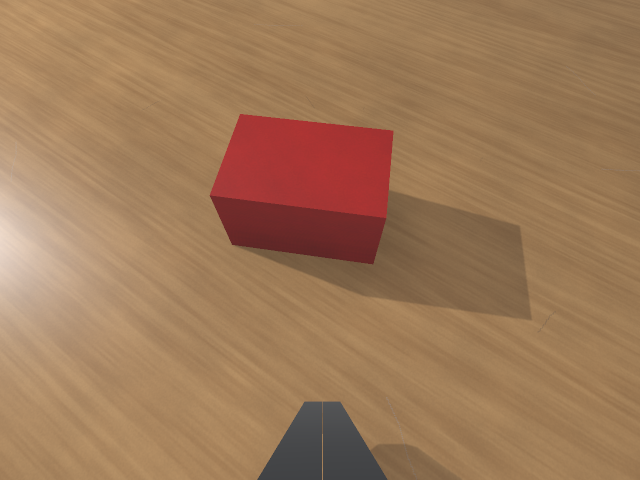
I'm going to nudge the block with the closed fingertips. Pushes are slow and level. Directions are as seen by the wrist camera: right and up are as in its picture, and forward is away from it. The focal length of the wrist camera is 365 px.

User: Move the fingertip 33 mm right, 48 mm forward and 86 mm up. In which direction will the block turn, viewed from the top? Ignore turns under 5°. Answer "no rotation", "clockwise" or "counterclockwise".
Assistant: counterclockwise
